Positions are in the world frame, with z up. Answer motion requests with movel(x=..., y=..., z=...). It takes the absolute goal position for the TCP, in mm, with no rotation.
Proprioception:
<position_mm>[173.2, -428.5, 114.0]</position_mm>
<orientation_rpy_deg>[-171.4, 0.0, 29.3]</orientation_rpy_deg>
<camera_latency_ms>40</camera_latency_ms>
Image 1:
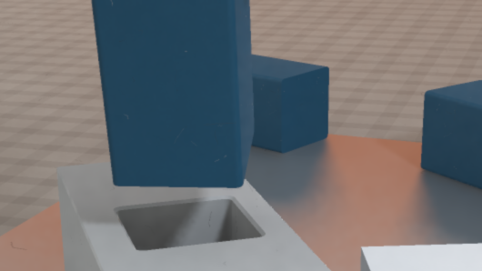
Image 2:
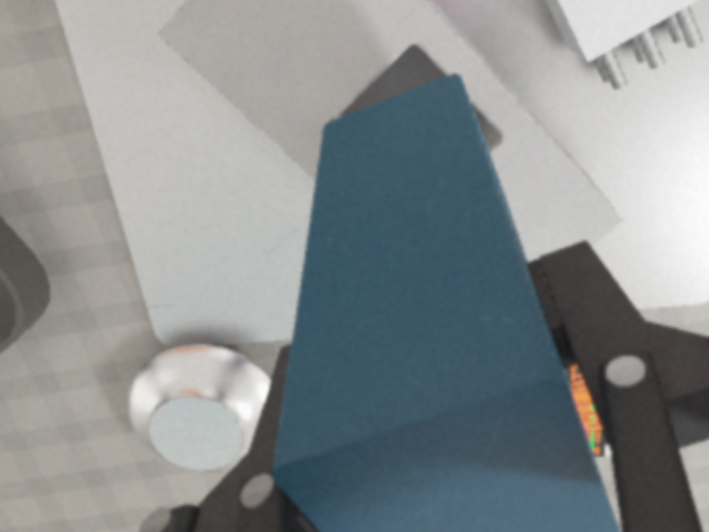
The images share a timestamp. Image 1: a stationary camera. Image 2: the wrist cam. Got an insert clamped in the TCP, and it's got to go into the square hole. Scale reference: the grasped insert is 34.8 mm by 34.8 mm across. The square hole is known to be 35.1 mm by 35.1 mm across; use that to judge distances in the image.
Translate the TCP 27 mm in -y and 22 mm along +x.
movel(x=195.2, y=-455.5, z=114.0)
